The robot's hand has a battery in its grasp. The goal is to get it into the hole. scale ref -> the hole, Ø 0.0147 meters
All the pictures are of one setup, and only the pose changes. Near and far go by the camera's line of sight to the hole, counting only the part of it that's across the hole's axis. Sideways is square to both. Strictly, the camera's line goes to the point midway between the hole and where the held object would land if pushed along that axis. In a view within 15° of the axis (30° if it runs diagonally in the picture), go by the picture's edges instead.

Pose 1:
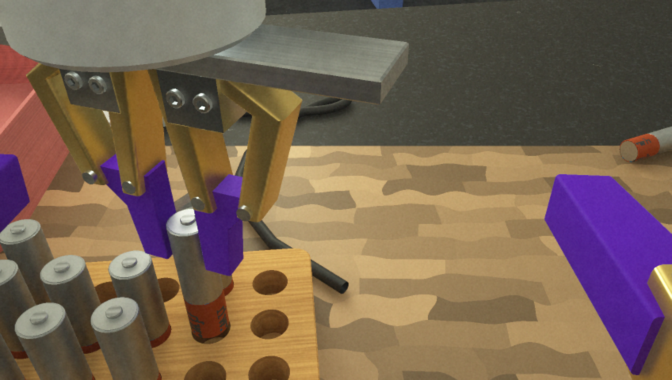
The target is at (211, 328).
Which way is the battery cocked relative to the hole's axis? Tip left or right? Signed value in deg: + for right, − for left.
0
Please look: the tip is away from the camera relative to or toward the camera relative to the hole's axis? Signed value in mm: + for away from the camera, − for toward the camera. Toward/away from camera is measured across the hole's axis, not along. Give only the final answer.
0.0
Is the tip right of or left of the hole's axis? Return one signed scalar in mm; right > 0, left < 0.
0.0

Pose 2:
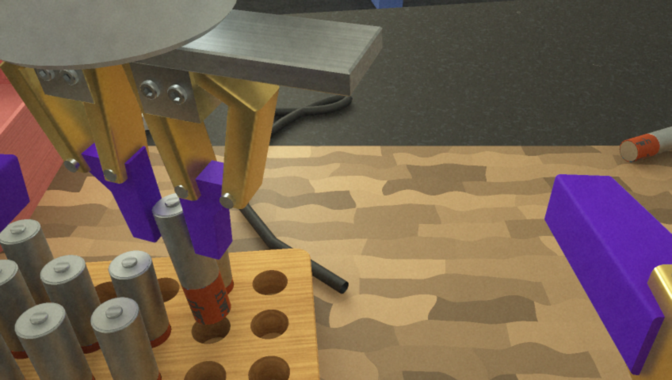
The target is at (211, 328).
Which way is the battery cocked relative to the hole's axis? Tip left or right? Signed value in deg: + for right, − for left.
6
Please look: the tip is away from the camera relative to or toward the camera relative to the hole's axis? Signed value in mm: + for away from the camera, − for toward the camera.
2.1
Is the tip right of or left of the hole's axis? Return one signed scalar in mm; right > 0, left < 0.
1.9

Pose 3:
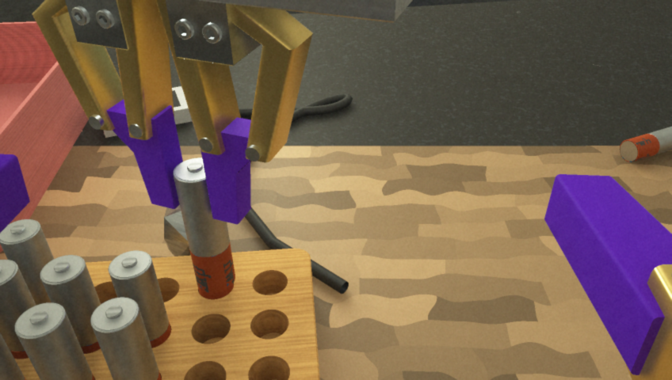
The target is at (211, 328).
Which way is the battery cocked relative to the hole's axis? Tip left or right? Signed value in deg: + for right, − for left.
0
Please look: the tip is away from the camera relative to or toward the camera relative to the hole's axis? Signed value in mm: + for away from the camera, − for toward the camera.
6.9
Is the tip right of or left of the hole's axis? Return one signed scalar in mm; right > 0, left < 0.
5.4

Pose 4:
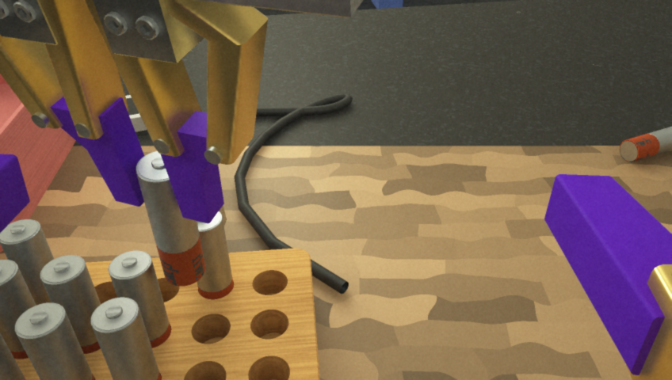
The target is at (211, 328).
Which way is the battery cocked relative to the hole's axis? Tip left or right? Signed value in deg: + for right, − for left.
0
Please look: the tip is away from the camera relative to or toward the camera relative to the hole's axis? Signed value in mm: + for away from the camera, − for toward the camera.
4.2
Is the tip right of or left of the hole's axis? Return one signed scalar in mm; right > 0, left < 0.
-4.5
